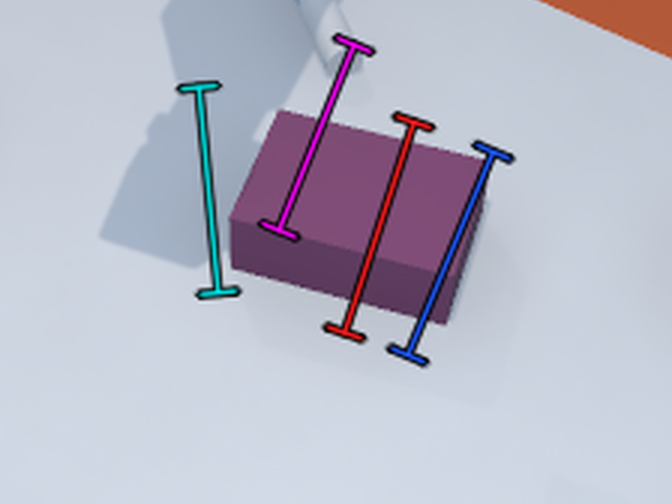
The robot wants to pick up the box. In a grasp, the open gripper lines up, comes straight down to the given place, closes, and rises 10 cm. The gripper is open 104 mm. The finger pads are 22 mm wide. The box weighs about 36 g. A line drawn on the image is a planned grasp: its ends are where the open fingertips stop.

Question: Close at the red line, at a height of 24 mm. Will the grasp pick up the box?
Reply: Yes.
